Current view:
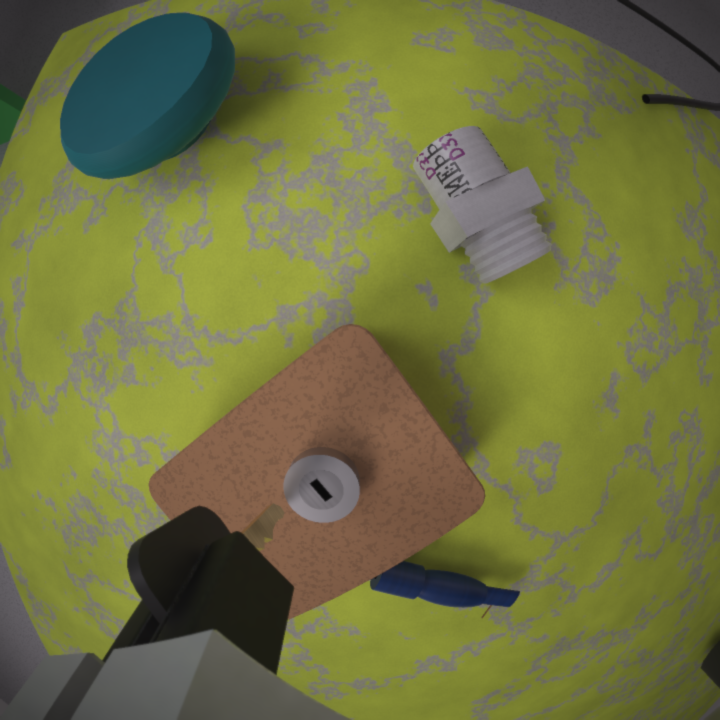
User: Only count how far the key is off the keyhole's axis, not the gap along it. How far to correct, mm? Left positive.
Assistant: -8.9 mm
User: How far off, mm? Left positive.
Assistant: 8.9 mm
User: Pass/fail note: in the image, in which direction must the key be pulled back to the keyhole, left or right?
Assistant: Right
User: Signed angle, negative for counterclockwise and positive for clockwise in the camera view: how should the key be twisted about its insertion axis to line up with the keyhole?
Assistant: -5°
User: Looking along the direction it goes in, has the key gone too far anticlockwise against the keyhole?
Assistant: No
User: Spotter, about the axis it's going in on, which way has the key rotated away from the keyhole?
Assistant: Clockwise
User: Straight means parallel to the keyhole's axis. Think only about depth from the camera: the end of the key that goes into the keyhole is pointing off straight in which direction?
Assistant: Away from the camera
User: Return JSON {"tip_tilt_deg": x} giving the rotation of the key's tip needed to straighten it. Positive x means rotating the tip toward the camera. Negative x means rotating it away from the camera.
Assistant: {"tip_tilt_deg": 7}
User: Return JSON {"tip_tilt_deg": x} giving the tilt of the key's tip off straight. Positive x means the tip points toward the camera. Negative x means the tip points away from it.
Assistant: {"tip_tilt_deg": -7}
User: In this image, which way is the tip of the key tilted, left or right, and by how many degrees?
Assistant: Right, 7 degrees
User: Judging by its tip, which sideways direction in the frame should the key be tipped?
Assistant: Left
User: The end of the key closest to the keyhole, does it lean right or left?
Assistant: It leans right.
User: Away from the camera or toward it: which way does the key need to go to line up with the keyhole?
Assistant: toward
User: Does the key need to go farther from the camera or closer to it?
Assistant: Closer to the camera, by 9.2 mm.
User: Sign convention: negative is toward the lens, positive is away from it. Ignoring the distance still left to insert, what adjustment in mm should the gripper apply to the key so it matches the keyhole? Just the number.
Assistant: -9.2
